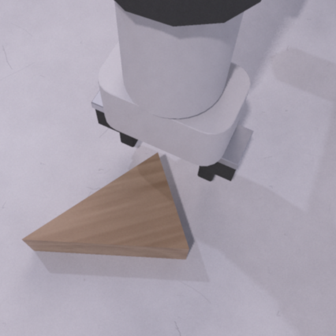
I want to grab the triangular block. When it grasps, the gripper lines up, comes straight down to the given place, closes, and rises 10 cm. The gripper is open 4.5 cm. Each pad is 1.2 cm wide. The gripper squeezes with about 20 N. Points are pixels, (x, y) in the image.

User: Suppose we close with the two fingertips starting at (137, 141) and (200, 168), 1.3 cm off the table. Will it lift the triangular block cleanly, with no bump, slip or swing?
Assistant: No.
